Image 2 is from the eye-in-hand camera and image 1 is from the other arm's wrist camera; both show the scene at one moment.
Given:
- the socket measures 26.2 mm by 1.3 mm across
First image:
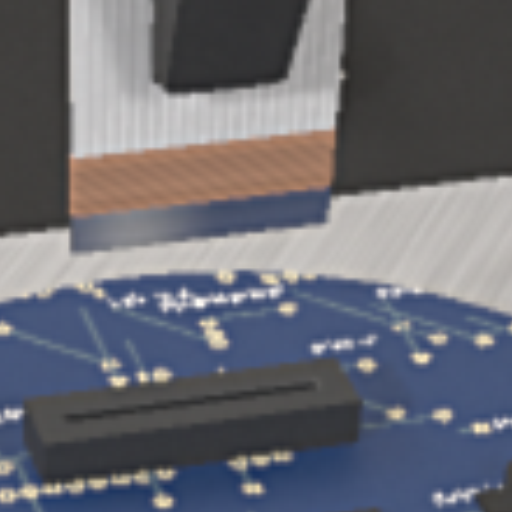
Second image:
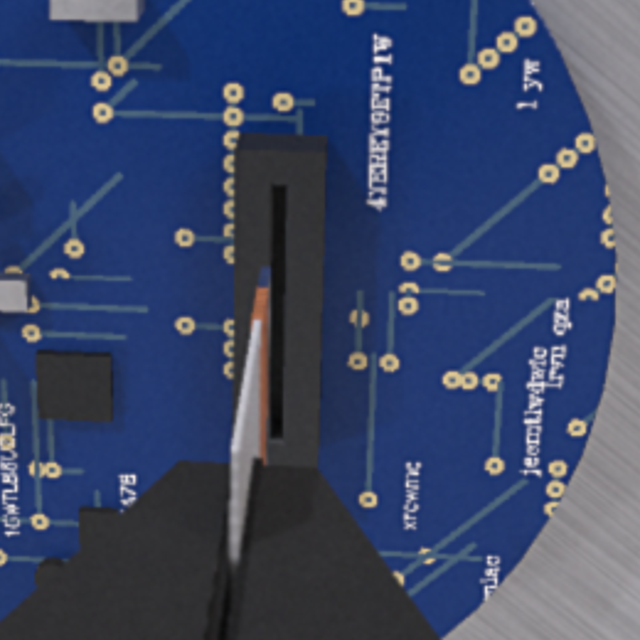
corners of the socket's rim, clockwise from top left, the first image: (65, 413), (314, 379), (318, 386), (69, 420)
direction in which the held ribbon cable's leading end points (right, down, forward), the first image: [-0.05, 0.71, 0.71]
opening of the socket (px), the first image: (193, 399)
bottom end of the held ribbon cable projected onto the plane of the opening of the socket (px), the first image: (193, 399)
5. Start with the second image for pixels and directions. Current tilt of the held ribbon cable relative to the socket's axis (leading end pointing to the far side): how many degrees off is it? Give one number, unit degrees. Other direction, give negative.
0.0
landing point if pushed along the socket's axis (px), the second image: (277, 317)
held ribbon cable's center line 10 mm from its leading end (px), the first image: (204, 142)
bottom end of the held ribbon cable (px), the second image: (264, 411)
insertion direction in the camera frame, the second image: [0.09, -0.32, 0.94]
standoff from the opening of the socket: 18 mm
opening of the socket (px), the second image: (277, 317)
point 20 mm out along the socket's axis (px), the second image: (263, 420)
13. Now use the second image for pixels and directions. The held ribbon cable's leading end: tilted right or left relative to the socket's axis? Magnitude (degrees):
0.0°
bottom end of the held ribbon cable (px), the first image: (200, 237)
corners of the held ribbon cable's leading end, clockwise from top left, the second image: (261, 270), (271, 270), (267, 542), (257, 542)
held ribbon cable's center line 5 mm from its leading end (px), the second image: (260, 441)
